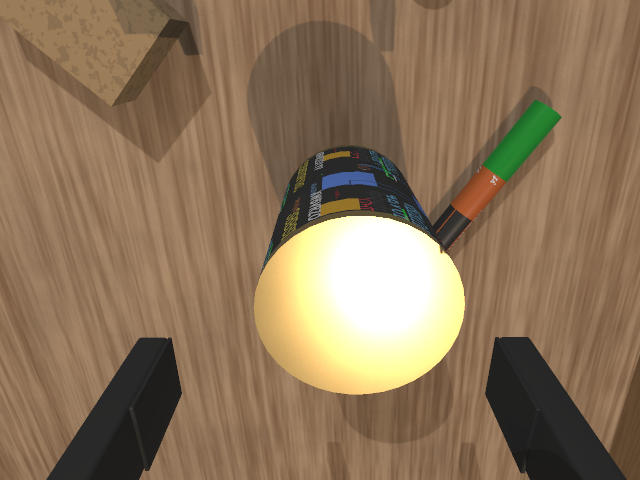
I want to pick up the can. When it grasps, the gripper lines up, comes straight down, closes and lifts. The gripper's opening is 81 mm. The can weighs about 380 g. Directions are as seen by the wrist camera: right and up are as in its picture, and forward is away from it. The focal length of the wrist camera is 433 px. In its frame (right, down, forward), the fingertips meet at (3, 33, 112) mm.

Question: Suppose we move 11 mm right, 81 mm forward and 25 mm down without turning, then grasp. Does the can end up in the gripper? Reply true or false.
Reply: false

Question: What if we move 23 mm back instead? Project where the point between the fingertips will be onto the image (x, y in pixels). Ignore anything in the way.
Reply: (335, 397)

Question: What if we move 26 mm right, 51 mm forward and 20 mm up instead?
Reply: (398, 275)
